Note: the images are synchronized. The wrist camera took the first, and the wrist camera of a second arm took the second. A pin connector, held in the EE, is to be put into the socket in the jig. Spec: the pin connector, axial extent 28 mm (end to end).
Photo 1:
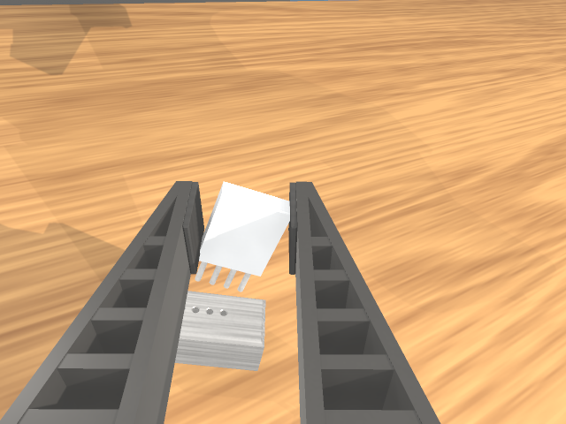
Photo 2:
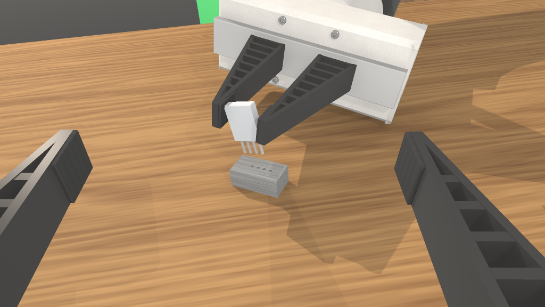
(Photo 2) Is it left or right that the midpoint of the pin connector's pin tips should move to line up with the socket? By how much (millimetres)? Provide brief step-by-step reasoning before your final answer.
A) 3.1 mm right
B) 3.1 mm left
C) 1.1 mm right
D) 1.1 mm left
Tip at (253, 152), socket at (261, 168)
Gap along the axis ≈ 9.5 mm
Pushed straight in, it lands at (255, 167)
Its miss has a component of 5.8 px left
Scale that way ≈ 1.9 px/mm
Offset = 5.8 / 1.9 = 3.1 mm
So: A
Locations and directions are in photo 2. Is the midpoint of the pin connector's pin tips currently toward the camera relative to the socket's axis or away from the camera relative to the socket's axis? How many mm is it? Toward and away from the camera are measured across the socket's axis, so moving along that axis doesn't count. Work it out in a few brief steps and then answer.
Photo 2: tip at (253, 152), socket at (261, 168)
Photo 1: tip at (219, 284), socket at (202, 310)
Let g be the gap along the axis, d the offset away from photo 2's camera, and s the offset to the right in photo 2
s ≈ -3.1 mm
In photo 2 it looks 8.0 mm out along the axis: 0.79 g + 0.61 d + 0.01 s = 8.0
In photo 1 it looks 6.4 mm out along the axis: 0.61 g - 0.69 d - 0.39 s = 6.4
Solving: g = 9.5 mm, d = 0.9 mm
So: 0.9 mm away
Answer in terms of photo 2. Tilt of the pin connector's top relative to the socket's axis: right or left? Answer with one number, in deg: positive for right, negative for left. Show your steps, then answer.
Tip at (253, 152)
20 mm back along its center line: (243, 118)
If it were straight, that would be at (250, 119)
The difference has a component of 6.7 px left
At about 2.07 px/mm, that's 6.7 / 2.07 = 3.2 mm
Its top leans asin(3.2 / 20) = 9° that way, so its tip points right
So: -9
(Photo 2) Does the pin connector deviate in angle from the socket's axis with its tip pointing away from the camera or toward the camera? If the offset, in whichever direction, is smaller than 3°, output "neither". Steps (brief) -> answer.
If it were straight, the pin connector would be seen about 55° from end-on
It's seen about 60° from end-on
Its top leans 60 - 55 = 5° away from the camera, so its tip points toward the camera
So: Toward
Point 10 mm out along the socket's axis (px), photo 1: (205, 284)
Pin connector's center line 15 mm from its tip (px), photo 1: (238, 241)
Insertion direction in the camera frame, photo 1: [-0.18, 0.75, 0.64]
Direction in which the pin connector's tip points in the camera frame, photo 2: [0.23, 0.83, 0.51]
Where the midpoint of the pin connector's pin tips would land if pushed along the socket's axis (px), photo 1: (215, 309)
